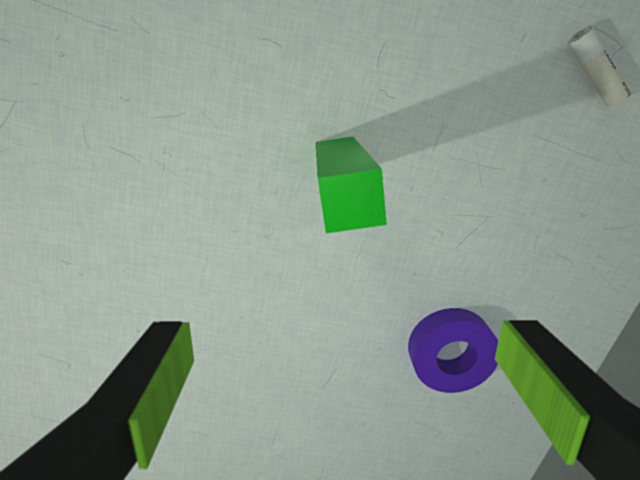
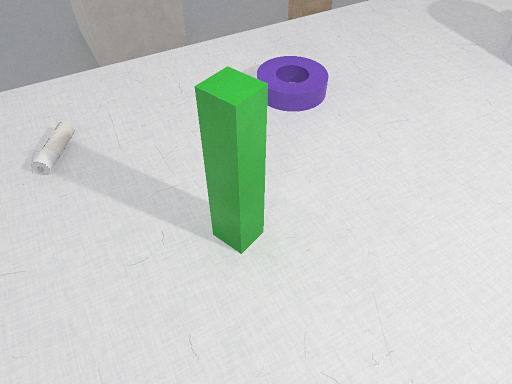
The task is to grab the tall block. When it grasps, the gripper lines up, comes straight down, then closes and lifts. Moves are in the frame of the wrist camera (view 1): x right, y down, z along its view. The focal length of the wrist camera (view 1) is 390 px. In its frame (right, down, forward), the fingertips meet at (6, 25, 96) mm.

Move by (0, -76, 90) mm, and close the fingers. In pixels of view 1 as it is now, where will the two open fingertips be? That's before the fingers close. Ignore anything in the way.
(254, 132) and (411, 132)

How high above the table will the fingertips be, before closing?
77 mm

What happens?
The fingers miss it, and close on air.
